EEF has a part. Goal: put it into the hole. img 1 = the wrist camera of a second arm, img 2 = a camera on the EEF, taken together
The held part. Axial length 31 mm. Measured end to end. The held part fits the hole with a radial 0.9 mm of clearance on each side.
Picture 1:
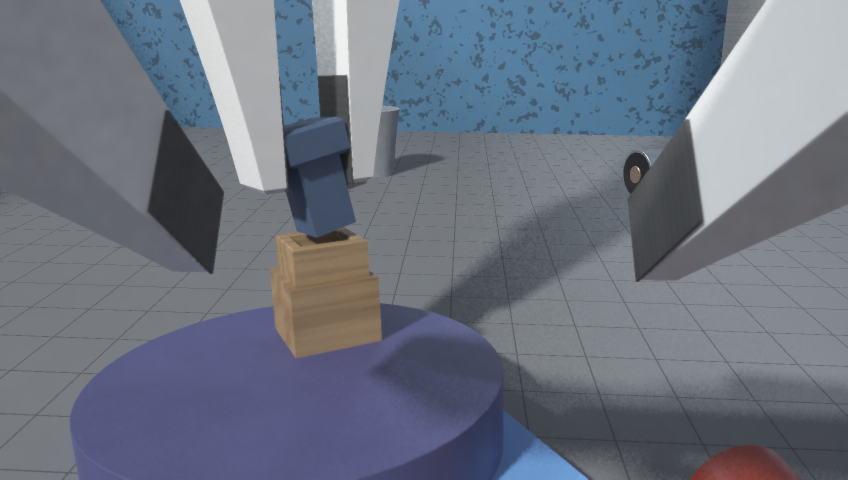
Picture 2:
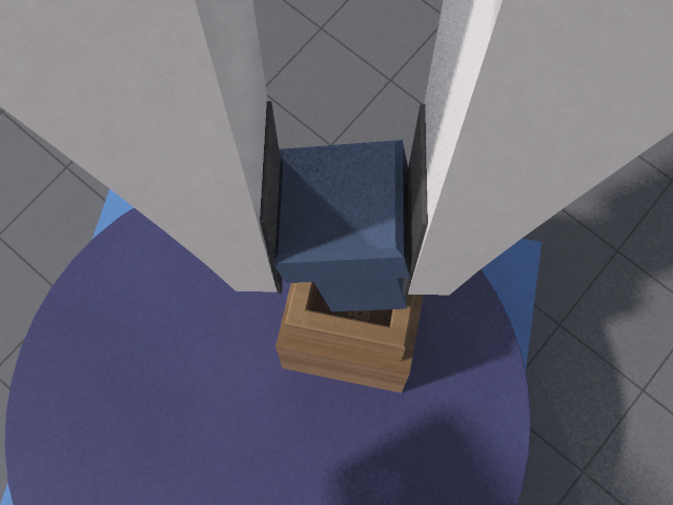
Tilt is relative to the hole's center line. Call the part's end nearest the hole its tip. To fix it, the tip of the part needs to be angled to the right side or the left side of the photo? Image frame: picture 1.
It needs to be angled to the left side.

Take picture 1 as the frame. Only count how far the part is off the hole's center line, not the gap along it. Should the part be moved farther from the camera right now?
No

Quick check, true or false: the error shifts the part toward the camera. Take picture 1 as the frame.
False

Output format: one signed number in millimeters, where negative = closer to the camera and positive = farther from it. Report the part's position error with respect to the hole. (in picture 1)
0.7

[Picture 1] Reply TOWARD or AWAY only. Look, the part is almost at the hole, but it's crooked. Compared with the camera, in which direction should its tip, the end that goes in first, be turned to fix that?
TOWARD

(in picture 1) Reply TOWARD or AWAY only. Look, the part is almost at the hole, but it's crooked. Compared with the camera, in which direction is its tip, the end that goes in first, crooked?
AWAY

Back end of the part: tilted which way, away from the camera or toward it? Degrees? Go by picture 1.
Toward the camera, 3°

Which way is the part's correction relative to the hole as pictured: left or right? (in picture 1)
Left

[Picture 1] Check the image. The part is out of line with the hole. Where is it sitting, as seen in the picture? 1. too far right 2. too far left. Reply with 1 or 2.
1

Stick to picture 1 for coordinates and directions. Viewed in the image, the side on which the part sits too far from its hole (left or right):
Right
